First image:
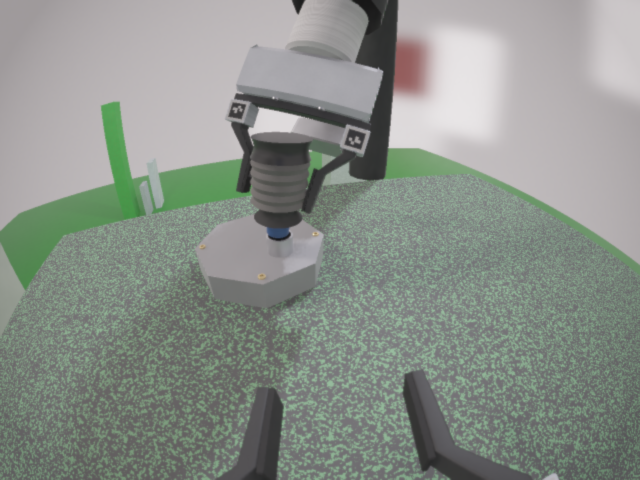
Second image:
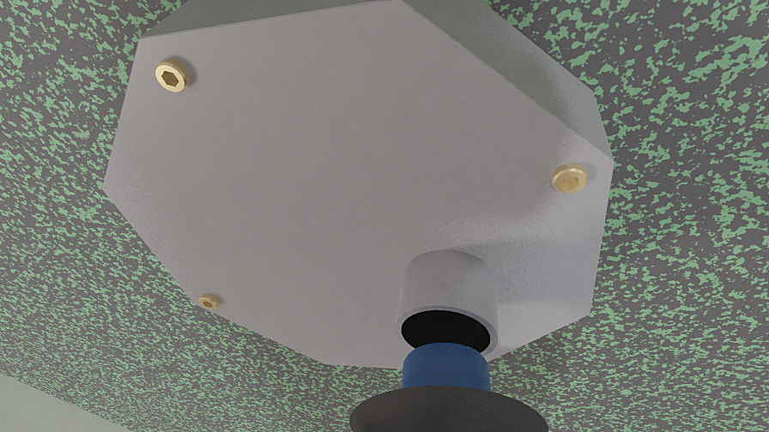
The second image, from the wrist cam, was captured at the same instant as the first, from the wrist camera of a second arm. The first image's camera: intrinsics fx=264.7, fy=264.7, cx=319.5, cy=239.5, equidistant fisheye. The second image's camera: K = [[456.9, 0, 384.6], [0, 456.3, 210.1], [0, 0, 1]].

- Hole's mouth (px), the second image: (444, 335)
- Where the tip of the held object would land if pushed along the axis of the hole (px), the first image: (278, 237)
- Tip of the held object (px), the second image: (445, 364)
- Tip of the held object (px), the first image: (277, 232)
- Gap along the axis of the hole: 5 mm
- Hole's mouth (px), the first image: (279, 234)
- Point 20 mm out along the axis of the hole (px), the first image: (277, 212)
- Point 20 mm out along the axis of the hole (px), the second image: (436, 430)
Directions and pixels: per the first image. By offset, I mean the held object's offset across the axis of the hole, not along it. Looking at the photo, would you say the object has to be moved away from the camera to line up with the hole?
Yes
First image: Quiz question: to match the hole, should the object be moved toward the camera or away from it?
Away from it
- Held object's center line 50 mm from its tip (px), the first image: (280, 172)
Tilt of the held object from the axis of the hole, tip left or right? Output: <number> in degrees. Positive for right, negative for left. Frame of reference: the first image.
-4.8
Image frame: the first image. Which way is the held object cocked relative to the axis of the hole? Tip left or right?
Left
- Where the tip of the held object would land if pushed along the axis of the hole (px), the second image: (446, 345)
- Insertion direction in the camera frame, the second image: [0.17, -0.69, 0.71]
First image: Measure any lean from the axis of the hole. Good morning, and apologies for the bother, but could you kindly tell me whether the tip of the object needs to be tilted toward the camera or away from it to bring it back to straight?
Toward
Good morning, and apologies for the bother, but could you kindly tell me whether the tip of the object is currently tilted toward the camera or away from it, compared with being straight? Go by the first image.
Away
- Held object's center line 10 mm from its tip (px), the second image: (446, 410)
